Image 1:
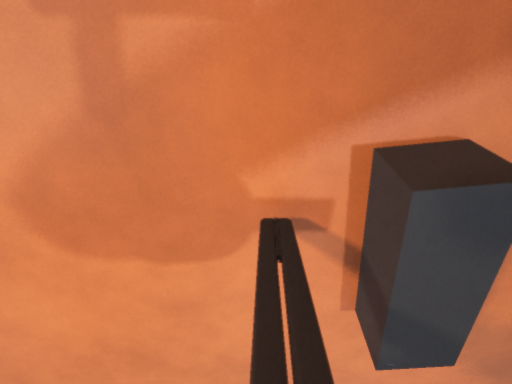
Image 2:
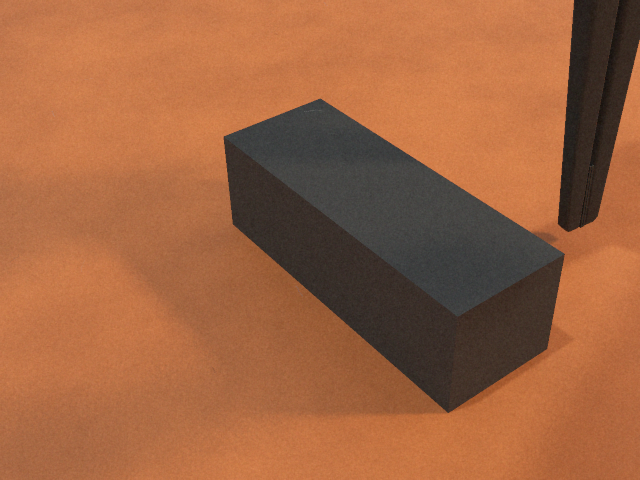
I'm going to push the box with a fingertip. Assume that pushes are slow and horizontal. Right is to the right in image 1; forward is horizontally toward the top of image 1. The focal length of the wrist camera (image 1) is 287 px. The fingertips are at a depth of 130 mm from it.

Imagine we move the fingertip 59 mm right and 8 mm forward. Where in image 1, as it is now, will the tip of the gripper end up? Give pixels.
[410, 206]

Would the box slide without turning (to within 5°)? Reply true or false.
false

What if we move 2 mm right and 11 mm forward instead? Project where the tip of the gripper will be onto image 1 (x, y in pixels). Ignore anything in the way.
[281, 201]

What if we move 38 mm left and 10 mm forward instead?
[188, 202]

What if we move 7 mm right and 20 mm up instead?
[296, 252]

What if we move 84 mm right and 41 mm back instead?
[432, 283]

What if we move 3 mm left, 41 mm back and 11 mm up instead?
[268, 300]
